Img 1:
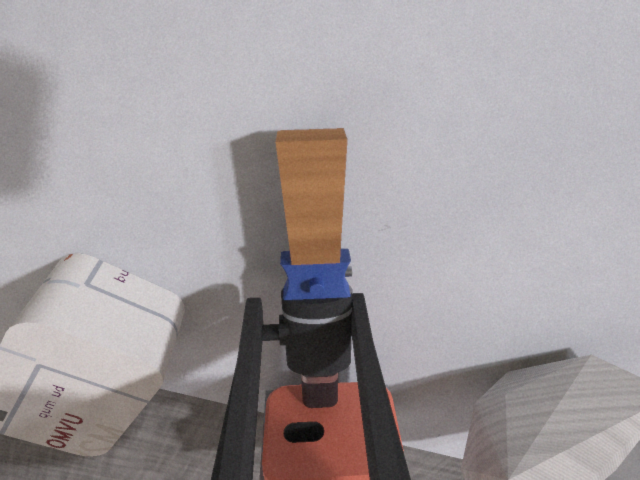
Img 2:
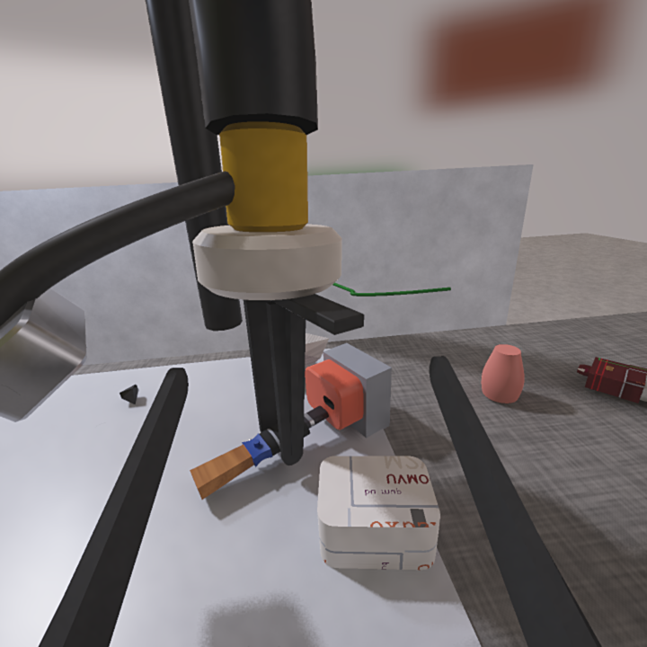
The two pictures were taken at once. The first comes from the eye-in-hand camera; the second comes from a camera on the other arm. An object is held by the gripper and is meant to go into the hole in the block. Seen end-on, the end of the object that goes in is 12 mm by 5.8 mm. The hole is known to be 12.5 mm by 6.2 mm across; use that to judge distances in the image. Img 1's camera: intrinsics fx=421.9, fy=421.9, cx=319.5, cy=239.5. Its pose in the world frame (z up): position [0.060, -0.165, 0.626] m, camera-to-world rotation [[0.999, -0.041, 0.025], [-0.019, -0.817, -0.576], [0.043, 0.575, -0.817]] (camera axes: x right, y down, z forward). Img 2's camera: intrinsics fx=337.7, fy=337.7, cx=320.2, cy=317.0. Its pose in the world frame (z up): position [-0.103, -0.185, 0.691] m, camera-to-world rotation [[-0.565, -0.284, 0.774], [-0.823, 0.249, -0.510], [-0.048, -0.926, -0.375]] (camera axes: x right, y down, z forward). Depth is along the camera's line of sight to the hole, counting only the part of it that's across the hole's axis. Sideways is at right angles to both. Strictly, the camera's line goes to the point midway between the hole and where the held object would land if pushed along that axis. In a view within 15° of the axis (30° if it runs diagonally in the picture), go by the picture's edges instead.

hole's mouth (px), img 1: (303, 431)
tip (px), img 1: (320, 401)
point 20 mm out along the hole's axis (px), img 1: (301, 394)
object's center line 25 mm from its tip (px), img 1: (318, 346)
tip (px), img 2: (324, 411)
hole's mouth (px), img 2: (328, 402)
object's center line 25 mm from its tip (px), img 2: (293, 428)
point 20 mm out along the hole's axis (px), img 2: (303, 414)
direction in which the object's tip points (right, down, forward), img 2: [0.82, -0.33, 0.47]
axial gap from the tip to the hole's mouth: 0.4 mm
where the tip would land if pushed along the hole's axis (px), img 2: (324, 411)
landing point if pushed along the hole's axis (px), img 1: (320, 401)
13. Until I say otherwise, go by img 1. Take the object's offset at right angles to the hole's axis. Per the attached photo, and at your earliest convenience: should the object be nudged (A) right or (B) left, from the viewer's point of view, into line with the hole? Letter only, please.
B
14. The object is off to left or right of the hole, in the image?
Right
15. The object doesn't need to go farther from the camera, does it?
No, it doesn't.
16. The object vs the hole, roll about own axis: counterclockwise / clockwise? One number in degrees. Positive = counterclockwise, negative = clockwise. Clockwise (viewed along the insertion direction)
0.0
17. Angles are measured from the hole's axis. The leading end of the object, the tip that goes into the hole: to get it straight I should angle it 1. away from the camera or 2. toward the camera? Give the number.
1
